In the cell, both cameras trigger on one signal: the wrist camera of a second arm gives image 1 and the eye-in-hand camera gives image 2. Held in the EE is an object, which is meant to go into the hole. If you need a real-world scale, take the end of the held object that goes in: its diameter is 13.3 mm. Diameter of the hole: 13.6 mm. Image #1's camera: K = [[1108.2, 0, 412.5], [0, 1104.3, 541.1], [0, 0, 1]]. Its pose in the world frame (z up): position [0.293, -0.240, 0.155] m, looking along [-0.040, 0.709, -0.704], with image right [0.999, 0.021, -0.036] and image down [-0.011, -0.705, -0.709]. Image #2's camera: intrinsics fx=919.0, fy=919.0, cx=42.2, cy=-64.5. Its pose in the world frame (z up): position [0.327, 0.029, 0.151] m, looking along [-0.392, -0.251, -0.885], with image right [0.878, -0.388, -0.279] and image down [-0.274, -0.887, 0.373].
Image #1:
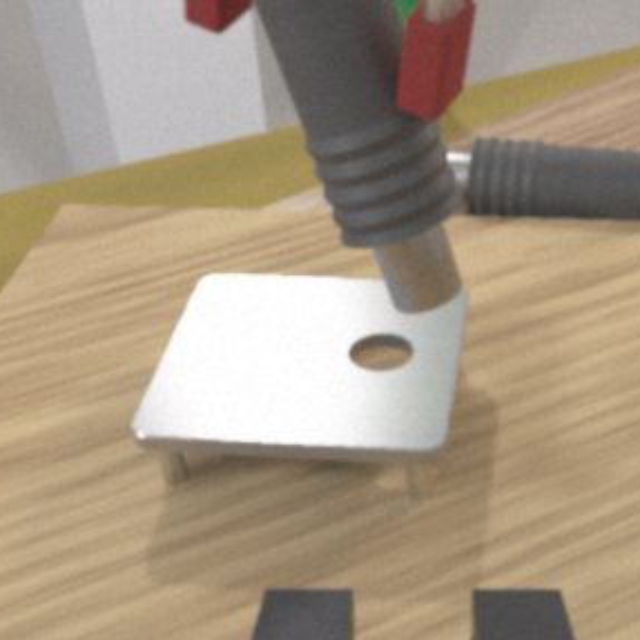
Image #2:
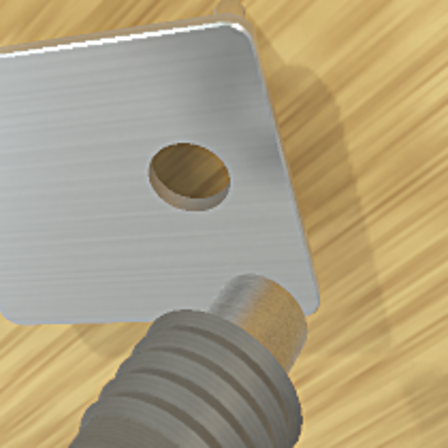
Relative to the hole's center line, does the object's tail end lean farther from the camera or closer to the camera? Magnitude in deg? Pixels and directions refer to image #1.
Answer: Farther, 9.3°
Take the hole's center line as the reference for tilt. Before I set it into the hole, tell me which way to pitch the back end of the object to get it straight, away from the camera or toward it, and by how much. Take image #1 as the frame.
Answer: Toward the camera by 9.3°
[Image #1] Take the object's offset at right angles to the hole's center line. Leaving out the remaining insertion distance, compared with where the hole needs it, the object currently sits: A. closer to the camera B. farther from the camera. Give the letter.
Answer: A
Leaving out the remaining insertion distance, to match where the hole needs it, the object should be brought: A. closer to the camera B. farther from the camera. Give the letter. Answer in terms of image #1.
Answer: B
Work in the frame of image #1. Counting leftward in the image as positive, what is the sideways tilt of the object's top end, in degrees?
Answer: 16.3°
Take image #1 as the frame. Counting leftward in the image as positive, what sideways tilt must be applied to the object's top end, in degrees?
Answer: -16.3°
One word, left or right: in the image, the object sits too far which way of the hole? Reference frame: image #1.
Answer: right
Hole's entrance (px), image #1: (380, 351)
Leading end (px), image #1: (428, 296)
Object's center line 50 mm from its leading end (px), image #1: (329, 13)
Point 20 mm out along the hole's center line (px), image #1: (374, 264)
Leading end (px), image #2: (264, 312)
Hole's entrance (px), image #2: (188, 177)
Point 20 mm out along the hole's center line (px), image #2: (170, 260)
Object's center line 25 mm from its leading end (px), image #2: (186, 437)
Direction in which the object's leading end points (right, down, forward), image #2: [0.57, -0.31, 0.76]
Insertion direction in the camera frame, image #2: [0.28, -0.37, 0.89]
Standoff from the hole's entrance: 20 mm
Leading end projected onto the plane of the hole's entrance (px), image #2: (272, 223)
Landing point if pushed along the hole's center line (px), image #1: (431, 384)
